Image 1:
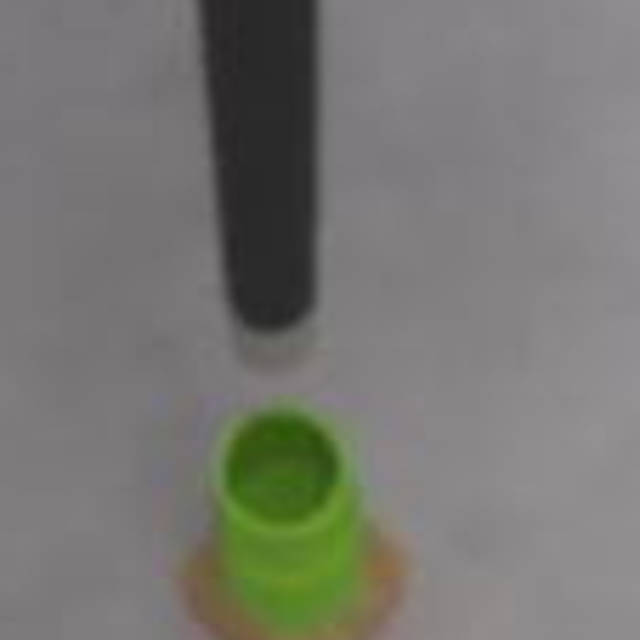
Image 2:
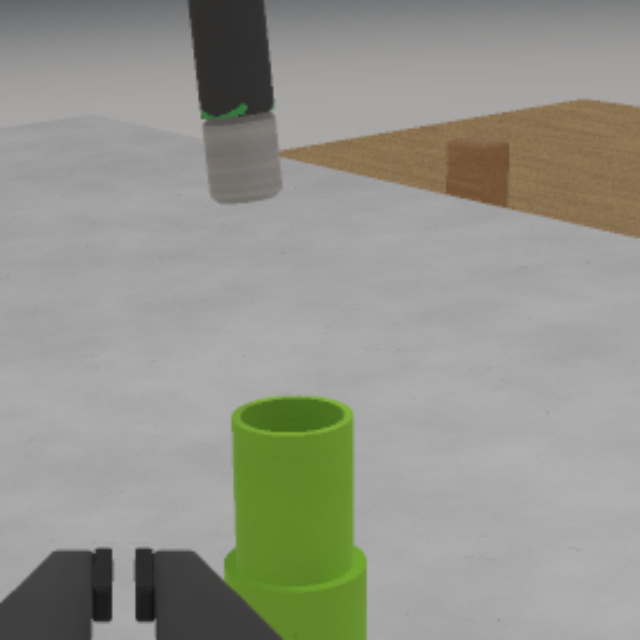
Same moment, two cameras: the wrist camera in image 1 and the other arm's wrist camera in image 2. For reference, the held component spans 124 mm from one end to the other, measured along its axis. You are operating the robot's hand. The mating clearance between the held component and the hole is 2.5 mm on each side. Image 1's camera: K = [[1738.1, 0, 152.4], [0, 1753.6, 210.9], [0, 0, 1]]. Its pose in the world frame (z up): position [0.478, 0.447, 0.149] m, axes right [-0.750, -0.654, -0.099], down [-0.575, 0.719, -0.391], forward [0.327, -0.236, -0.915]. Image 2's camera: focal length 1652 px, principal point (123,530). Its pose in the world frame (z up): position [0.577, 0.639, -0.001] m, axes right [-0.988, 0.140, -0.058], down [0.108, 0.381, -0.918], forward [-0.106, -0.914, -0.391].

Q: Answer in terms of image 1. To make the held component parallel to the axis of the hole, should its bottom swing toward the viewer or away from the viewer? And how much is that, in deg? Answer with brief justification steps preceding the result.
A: If it were straight, the held component would be seen about 19° from end-on
It's seen about 25° from end-on
Its back end leans 25 - 19 = 6° away from the viewer, so its bottom points toward the viewer
Answer: 6° away
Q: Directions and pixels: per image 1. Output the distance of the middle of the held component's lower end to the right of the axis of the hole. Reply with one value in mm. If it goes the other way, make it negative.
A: 0.9
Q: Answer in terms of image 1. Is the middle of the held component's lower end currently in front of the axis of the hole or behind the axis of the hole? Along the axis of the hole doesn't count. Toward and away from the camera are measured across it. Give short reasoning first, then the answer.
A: Image 1: bottom at (273,338), hole at (281,469)
Image 2: bottom at (246,198), hole at (292,414)
Let g be the gap along the axis, d the offset away from image 1's camera, and s the offset to the right in image 1
s ≈ 0.9 mm
In image 1 it looks 15.6 mm out along the axis: 0.25 g + 0.97 d - 0.01 s = 15.6
In image 2 it looks 32.1 mm out along the axis: 0.94 g + 0.17 d + 0.28 s = 32.1
Solving: g = 32.5 mm, d = 7.7 mm
Answer: Behind
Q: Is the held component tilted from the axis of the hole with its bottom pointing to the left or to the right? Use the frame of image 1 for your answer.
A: Left
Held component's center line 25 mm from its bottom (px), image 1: (268,239)
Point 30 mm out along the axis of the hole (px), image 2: (288,220)
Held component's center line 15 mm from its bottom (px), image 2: (236,95)
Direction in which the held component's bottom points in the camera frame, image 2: [0.13, 0.94, 0.31]
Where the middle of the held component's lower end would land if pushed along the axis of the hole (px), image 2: (252,405)
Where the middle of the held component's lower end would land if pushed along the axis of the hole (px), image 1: (281,414)
